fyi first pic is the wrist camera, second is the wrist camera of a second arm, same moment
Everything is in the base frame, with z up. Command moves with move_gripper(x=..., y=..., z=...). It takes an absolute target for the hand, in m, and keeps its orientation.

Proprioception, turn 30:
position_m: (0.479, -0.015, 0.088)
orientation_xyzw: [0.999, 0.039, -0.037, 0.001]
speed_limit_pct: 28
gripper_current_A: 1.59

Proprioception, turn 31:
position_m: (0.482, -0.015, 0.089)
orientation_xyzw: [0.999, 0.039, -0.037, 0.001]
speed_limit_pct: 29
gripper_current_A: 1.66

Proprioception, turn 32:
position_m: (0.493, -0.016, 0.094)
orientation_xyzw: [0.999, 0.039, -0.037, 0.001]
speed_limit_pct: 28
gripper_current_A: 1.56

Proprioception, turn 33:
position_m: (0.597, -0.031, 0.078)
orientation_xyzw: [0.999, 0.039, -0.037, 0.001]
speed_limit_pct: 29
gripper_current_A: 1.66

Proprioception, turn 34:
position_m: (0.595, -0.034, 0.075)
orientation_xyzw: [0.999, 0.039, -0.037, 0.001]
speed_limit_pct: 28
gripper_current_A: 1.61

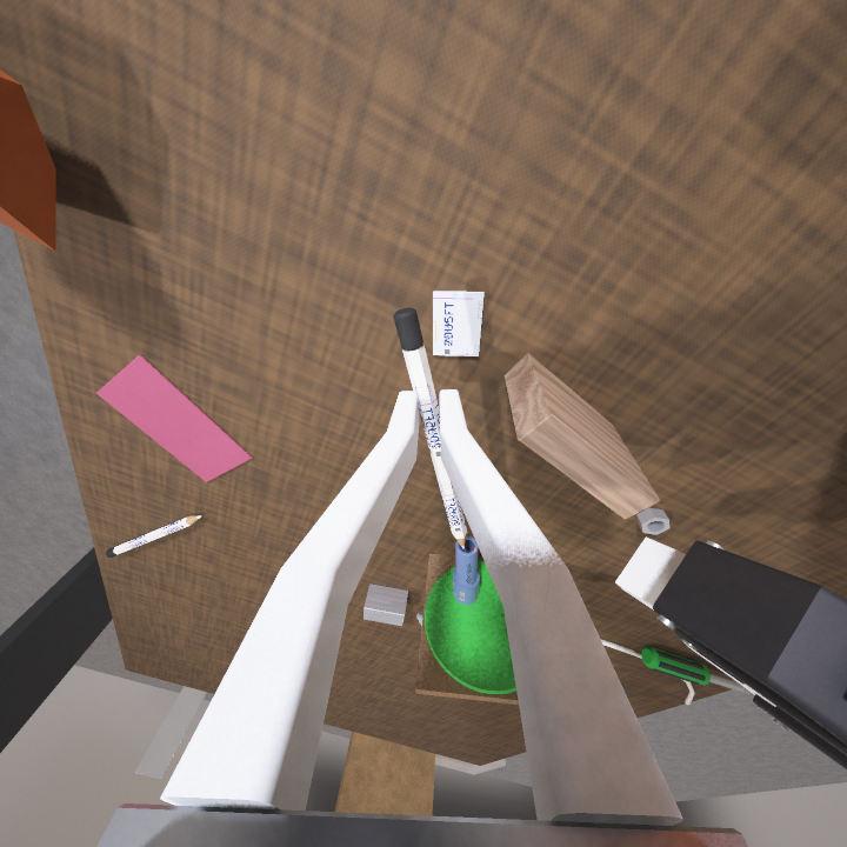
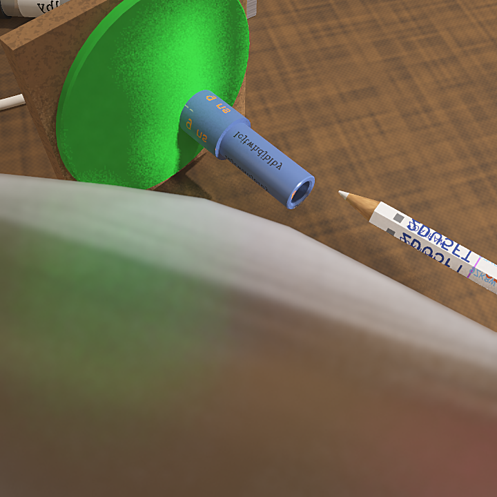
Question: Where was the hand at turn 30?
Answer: (0.479, -0.015, 0.088)
